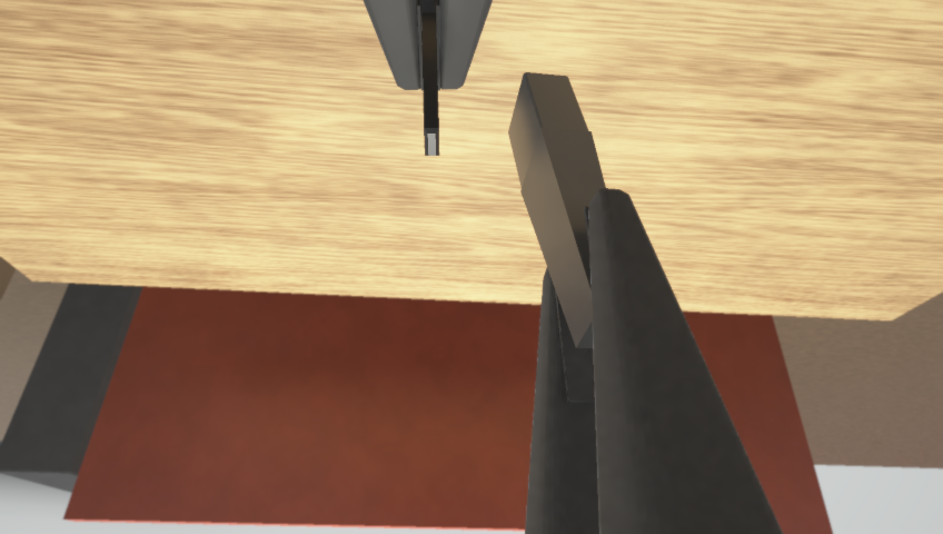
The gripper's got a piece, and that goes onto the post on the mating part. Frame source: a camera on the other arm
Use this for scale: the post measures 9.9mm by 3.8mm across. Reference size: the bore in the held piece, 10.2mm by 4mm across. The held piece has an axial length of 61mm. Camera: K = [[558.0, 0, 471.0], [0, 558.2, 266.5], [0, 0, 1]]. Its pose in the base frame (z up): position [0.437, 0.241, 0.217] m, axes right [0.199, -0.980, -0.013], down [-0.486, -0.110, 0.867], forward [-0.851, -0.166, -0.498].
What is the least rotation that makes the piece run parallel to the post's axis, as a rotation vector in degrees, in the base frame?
[-1, -9, -1]
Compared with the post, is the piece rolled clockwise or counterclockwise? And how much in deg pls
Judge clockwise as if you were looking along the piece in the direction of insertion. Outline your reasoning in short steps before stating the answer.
Across its leading end, its midline runs from x=514, y=104 to x=558, y=107
Matched to the post, that would run from x=514, y=106 to x=559, y=104
So it's rolled about 8° clockwise
Final answer: clockwise, 8 deg
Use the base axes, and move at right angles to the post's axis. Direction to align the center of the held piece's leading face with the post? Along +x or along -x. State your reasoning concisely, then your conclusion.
Move right ≈ -25.7 mm, along [0.27, -0.96, -0.07]
Move to the far side ≈ 11.3 mm, along [-0.96, -0.27, -0.01]
x: -25.7 × 0.27 + 11.3 × -0.96 = -17.8 mm
Final answer: -x
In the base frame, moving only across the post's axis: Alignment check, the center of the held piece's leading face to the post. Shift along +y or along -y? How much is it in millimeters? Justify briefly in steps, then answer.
Move right ≈ -25.7 mm, along [0.27, -0.96, -0.07]
Move to the far side ≈ 11.3 mm, along [-0.96, -0.27, -0.01]
y: -25.7 × -0.96 + 11.3 × -0.27 = 21.6 mm
Final answer: +y, 21.6 mm
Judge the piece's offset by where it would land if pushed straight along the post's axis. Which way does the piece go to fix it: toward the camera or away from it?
Away from the camera, 11.3 mm.
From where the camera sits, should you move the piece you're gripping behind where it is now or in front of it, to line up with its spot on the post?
Behind
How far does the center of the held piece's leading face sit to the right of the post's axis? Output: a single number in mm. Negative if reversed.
25.7
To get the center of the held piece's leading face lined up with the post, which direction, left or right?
left
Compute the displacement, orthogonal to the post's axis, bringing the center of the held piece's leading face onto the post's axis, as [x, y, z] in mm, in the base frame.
[-17.9, 21.5, 1.7]
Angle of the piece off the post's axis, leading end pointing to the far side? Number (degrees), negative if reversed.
9
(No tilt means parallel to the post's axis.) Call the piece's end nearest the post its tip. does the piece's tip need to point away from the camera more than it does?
no
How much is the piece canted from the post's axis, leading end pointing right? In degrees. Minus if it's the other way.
-4
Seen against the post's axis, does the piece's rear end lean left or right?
right
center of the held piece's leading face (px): x=536, y=105
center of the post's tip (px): x=431, y=145
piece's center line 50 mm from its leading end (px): x=589, y=278
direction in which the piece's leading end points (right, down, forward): [-0.11, -0.77, 0.62]
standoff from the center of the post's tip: 1.6 mm
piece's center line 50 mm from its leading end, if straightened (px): x=567, y=302
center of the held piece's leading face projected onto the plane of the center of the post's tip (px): x=536, y=100
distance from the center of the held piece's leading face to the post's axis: 28.1 mm
